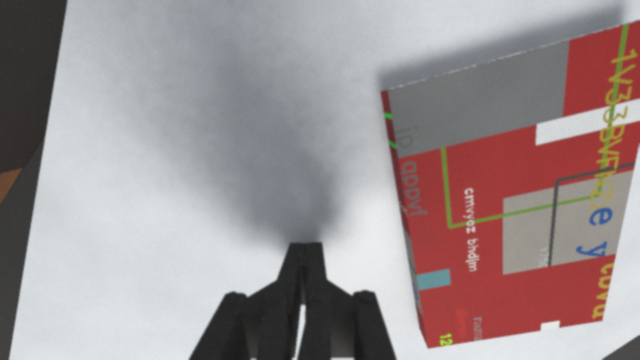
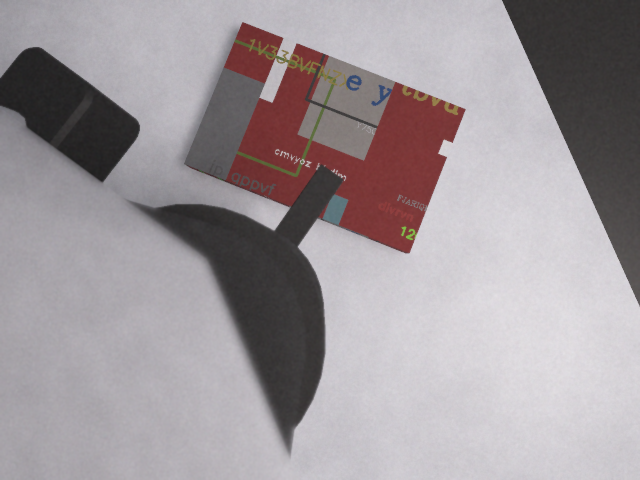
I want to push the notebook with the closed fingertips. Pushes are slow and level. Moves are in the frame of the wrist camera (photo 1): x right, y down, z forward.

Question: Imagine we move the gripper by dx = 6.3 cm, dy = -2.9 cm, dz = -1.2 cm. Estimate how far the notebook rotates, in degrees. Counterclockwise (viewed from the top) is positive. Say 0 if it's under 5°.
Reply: -15

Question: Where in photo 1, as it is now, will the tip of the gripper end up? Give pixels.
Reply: (450, 203)

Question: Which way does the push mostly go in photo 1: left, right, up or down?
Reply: right

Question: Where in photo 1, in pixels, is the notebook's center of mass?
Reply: (504, 220)

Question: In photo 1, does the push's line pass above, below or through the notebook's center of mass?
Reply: Above it
